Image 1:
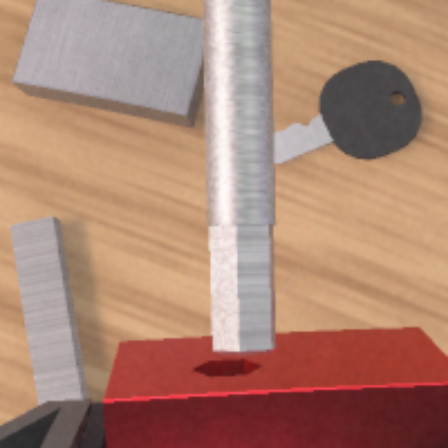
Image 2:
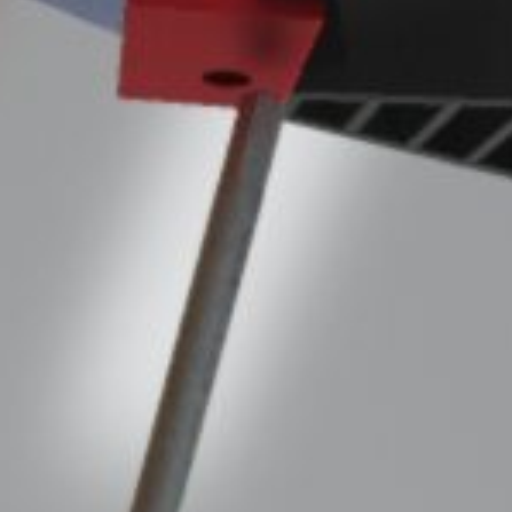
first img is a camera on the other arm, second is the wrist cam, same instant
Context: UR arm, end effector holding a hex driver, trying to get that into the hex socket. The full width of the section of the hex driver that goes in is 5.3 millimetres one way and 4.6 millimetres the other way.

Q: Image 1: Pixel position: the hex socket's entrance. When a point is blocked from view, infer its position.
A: [227, 367]

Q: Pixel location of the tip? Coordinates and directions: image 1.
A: [244, 352]

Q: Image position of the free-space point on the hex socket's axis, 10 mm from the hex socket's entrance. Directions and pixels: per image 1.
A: [221, 249]

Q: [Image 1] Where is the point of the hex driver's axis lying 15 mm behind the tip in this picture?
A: [240, 162]

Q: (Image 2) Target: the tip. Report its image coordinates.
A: [264, 99]

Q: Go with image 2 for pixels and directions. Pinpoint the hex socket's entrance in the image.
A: [226, 79]

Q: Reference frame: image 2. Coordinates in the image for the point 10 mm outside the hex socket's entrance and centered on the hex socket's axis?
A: [218, 170]

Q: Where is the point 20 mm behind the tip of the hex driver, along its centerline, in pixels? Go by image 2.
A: [217, 276]

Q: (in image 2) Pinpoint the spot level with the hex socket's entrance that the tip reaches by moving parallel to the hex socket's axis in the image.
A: [266, 78]

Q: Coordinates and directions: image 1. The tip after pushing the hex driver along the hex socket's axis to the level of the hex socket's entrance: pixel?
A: [246, 380]

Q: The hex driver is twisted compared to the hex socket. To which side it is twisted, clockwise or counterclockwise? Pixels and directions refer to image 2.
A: Counterclockwise

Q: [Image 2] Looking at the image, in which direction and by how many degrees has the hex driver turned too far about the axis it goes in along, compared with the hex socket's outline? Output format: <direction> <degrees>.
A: counterclockwise 18.6

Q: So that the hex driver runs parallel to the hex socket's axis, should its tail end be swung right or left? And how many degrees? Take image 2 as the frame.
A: 9.7° right

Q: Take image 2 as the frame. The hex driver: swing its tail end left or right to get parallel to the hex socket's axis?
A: right

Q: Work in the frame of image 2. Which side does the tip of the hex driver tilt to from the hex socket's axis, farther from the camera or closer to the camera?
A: farther

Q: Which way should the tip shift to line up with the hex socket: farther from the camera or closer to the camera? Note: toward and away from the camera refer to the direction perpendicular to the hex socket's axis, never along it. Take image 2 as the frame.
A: farther

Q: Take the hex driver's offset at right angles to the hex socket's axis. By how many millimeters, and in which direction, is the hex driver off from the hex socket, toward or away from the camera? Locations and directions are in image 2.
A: 1.0 mm toward the camera

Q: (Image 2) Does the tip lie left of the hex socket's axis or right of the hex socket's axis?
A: right
